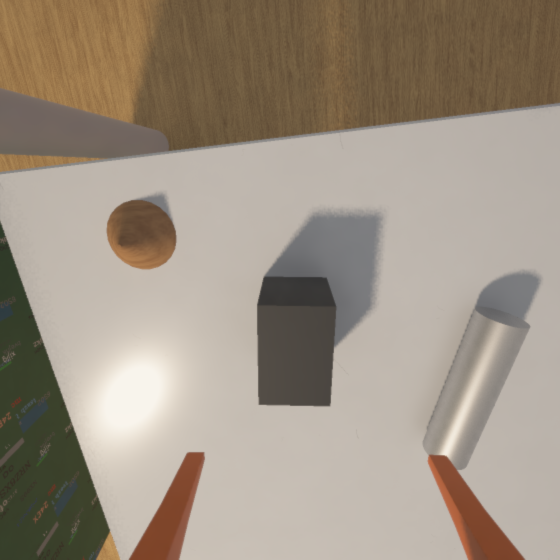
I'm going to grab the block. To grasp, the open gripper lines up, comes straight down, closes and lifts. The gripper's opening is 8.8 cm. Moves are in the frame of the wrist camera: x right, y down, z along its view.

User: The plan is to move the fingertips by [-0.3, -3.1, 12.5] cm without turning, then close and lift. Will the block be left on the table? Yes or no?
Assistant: No
